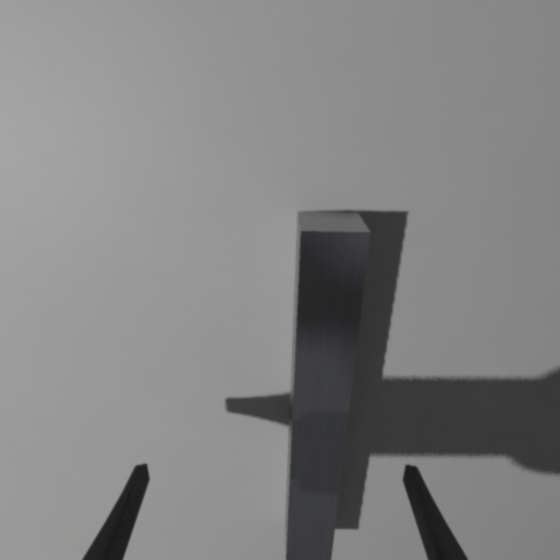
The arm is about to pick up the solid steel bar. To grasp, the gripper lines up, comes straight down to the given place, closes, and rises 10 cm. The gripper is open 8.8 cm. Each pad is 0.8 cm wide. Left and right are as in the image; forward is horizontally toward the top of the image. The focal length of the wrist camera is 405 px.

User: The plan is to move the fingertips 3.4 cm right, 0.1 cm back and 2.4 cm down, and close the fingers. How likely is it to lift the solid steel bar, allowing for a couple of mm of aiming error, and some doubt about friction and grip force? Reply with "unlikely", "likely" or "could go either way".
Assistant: likely
